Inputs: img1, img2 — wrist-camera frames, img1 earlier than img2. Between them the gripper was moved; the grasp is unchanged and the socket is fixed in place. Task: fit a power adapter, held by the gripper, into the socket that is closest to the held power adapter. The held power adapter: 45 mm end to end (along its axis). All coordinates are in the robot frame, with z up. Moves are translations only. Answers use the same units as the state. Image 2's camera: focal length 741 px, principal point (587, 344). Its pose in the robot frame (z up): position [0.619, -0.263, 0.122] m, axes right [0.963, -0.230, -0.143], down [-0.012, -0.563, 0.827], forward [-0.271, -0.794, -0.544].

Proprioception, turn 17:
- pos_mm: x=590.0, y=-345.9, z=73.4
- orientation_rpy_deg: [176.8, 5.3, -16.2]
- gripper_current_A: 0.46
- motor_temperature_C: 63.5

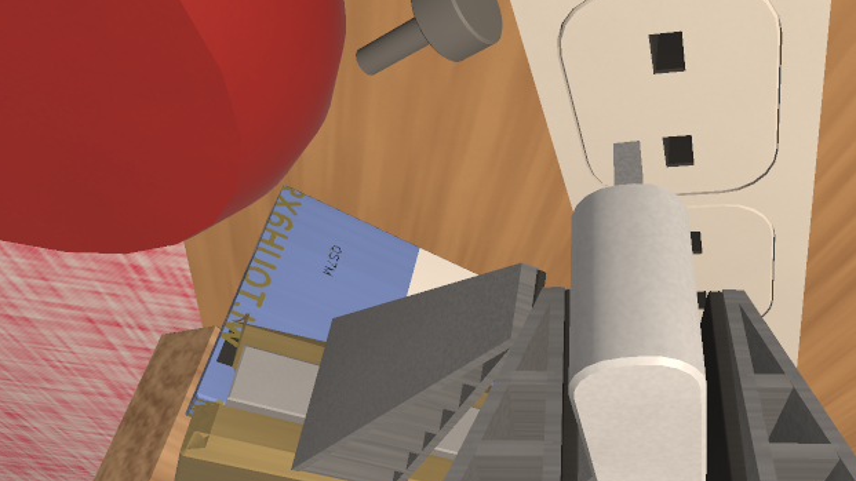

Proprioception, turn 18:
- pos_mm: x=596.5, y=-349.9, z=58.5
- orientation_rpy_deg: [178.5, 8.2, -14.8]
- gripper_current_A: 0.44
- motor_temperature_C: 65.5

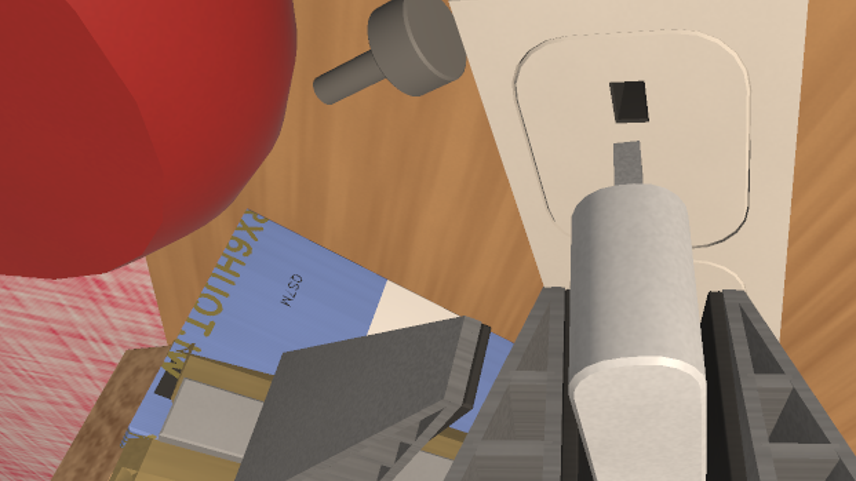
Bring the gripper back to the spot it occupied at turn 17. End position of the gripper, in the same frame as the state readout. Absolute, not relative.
x=590.0, y=-345.9, z=73.4
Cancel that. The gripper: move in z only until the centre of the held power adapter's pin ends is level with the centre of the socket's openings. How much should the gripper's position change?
x=0.0, y=0.0, z=-8.3
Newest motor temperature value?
65.5 C
